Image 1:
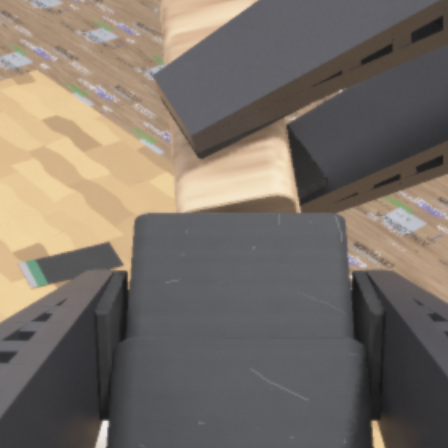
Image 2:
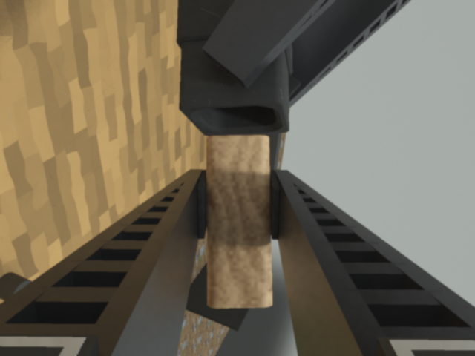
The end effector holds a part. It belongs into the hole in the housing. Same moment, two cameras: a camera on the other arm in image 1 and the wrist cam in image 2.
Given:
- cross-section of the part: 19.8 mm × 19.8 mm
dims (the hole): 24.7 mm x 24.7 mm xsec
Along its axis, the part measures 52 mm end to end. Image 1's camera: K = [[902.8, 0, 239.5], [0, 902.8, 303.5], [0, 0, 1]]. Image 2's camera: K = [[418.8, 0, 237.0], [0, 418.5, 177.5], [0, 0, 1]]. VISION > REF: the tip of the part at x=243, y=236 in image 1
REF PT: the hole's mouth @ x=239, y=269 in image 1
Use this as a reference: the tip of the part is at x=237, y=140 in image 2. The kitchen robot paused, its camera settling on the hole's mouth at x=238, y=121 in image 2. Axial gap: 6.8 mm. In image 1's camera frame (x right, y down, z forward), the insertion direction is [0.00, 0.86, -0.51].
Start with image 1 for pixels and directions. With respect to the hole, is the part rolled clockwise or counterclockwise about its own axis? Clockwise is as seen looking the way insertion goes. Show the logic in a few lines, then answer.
Across its leading end, its midline runs from x=186, y=247 to x=301, y=225
Matched to the hole, that would run from x=185, y=241 to x=301, y=231
So it's rolled about 11° clockwise
=> Clockwise
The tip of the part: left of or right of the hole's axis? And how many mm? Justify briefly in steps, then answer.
Leading end at x=243, y=236, hole at x=239, y=269
Gap along the axis ≈ 6.8 mm
Pushed straight in, it lands at x=243, y=270
Its miss has a component of 3.7 px right
Scale that way ≈ 6.05 px/mm
Offset = 3.7 / 6.05 = 0.6 mm
=> Right, 0.6 mm
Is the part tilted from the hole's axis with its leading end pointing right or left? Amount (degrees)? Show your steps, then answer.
Leading end at x=243, y=236
50 mm back along its center line: x=217, y=29
If it were straight, that would be at x=243, y=29
The difference has a component of 25.1 px left
At about 5.07 px/mm, that's 25.1 / 5.07 = 5.0 mm
Its tail end leans asin(5.0 / 50) = 6° that way, so its leading end points right
=> Right, 6°
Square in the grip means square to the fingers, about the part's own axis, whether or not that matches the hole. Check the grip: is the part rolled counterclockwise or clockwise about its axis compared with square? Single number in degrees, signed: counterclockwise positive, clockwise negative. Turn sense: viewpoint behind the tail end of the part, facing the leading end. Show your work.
Across its leading end, its midline runs from x=186, y=247 to x=301, y=225
Square in the fingers, that would run from x=186, y=247 to x=301, y=225
So it's rolled about 0°
=> 0
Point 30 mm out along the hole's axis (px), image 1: x=239, y=131
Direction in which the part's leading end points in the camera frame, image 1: [0.10, 0.86, -0.51]
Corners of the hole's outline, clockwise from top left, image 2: x=192, y=111, x=270, y=107, x=278, y=130, x=211, y=133
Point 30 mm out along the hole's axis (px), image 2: x=237, y=210
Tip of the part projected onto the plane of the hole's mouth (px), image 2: x=237, y=121
